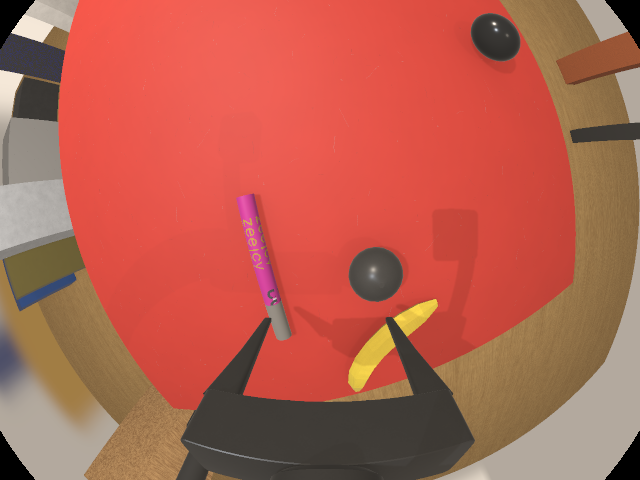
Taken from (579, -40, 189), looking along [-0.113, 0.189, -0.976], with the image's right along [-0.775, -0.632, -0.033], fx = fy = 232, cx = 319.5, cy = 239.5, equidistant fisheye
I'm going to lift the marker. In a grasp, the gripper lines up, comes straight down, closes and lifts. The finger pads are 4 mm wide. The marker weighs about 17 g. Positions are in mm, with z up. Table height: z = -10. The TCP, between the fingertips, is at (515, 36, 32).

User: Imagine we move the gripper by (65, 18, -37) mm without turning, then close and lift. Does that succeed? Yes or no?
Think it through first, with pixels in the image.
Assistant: Open fingertips: (217, 269) and (310, 270)
Their height above the table: 5 mm
Way in: clear.
The fingers overlap it by 11 mm from their tips.
Width at the pads: 15 mm
Once gripped, the pads press on it about 10° from head-on.
Weight: about 17 g
Center of mass: (264, 272), 1 mm horizontally from the middle of where it's gripped
The pads can hold that.
Answer: Yes
